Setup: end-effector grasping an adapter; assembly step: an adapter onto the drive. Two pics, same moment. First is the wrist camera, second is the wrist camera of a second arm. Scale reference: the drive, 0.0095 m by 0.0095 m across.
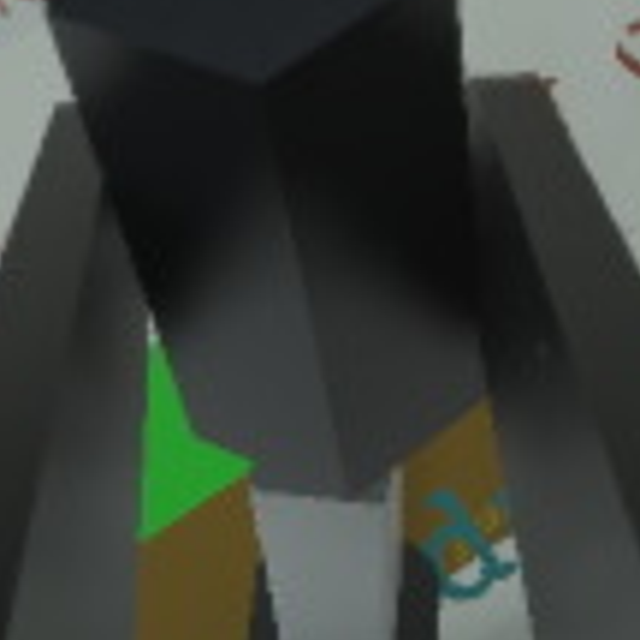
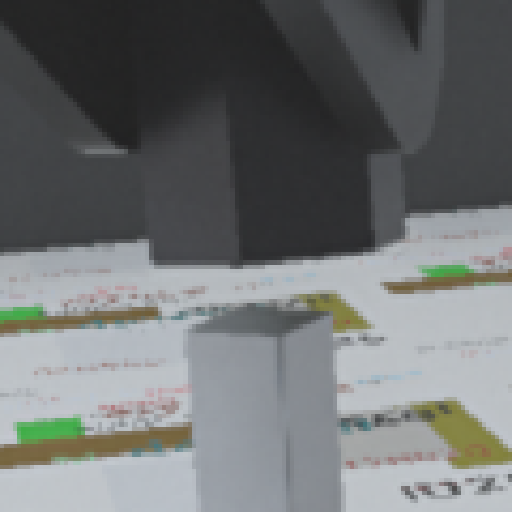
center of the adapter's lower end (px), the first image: (330, 340)
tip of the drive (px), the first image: (324, 428)
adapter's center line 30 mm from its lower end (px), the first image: (282, 105)
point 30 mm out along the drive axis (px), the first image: (308, 255)
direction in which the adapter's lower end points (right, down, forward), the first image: [0.13, 0.62, 0.77]
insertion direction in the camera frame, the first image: [0.07, 0.56, 0.83]
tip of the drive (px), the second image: (259, 320)
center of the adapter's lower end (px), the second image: (281, 253)
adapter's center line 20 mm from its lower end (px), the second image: (261, 18)
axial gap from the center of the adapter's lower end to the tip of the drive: 4.9 mm
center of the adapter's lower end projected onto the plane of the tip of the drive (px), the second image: (285, 309)
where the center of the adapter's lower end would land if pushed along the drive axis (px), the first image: (332, 366)
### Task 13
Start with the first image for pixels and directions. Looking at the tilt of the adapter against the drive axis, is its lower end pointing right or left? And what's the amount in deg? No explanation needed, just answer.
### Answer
right, 3°
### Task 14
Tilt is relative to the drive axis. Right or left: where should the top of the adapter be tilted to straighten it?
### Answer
right
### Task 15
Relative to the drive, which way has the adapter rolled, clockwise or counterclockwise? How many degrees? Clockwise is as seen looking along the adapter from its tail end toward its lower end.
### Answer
counterclockwise, 13°
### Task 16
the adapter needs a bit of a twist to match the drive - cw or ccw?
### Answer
cw
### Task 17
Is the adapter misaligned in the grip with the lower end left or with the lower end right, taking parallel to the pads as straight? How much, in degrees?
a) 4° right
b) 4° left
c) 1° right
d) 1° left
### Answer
a
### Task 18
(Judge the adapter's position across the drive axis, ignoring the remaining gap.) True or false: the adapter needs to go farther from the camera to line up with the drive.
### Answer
False
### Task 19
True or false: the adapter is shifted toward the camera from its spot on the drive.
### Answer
False
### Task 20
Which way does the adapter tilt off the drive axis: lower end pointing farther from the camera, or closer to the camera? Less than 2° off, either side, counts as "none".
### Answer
closer
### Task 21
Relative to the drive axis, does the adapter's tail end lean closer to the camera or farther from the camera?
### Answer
farther
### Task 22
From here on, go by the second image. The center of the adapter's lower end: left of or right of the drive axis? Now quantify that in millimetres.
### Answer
right, 2.3 mm
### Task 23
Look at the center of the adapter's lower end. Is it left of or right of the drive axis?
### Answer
right
